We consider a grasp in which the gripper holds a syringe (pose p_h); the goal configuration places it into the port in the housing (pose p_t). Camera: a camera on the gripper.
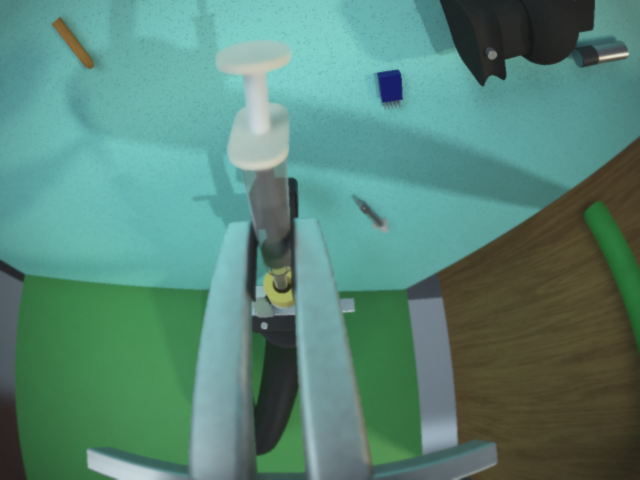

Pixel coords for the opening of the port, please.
x=282, y=283
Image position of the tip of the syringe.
x=281, y=284
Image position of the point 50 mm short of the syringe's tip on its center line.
x=268, y=196
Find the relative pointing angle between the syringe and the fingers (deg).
90 deg
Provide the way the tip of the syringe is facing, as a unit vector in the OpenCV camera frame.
[-0.06, 0.53, 0.84]
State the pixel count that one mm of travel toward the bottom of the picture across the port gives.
2.3
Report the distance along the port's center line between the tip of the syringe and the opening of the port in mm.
Hard to tell when looking along the axis: about 8 to 21 mm. A look from the side would settle it.
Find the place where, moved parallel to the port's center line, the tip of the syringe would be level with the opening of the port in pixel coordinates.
x=282, y=289
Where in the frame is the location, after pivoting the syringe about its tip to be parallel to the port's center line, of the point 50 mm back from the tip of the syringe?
x=270, y=235
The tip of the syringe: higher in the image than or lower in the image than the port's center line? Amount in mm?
Lower, 2.2 mm
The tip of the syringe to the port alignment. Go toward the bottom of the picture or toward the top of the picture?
Up
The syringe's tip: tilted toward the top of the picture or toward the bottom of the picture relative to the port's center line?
Down
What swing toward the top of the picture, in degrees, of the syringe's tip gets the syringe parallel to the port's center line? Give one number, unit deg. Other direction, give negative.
11
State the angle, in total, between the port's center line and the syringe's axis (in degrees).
11 deg
